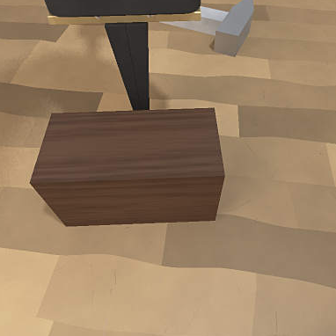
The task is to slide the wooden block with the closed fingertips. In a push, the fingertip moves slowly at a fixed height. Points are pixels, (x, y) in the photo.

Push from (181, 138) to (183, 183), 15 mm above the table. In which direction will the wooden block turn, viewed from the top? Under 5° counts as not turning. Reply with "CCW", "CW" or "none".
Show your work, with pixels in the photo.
In the photo, it goes mostly down.
The center of mass is at (137, 169). Projected to the push's height, it's at (140, 182).
The push's line passes right of the center of mass.
Pushing down, right of the center of mass, turns it clockwise.
Answer: CW
